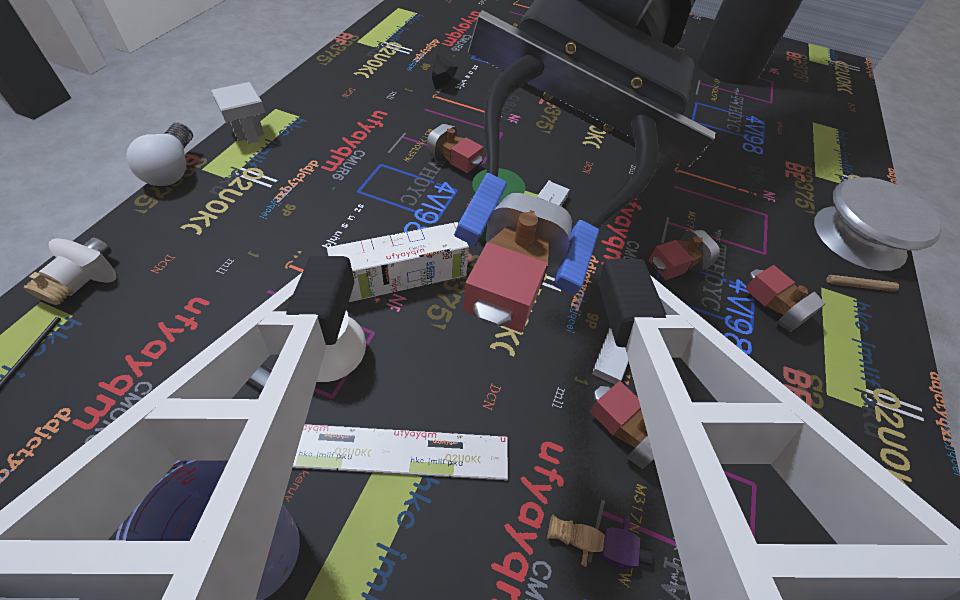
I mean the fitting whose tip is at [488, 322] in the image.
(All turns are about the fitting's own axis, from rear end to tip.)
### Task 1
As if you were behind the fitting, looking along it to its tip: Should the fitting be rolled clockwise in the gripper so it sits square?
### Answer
No
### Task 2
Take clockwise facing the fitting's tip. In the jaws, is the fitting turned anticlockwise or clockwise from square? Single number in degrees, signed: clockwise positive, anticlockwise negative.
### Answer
-13
